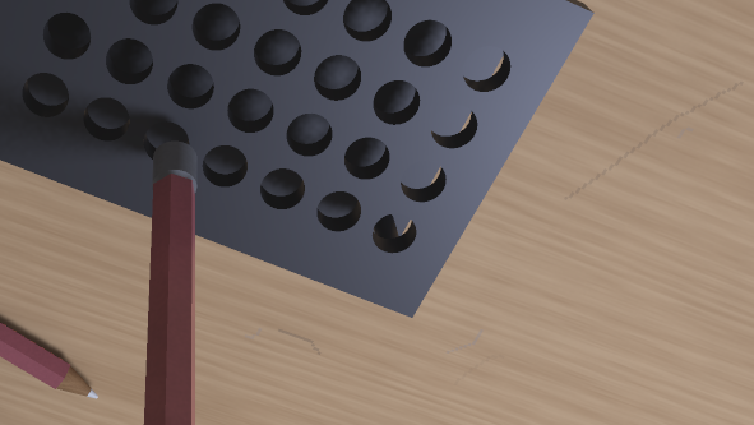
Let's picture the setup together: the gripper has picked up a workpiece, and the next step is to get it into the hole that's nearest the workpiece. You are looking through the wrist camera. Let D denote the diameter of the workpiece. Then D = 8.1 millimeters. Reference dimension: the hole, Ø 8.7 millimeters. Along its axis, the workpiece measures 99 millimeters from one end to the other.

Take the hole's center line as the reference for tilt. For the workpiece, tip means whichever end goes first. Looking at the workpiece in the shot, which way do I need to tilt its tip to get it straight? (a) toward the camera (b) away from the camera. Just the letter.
b
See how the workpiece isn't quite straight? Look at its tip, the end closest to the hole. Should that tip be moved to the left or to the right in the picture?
Right
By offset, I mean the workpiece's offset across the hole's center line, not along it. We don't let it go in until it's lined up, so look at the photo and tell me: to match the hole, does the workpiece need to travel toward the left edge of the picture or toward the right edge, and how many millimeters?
Toward the left edge, 1.9 mm
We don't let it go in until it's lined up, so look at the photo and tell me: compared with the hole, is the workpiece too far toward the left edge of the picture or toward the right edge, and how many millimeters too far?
Toward the right edge, 1.9 mm
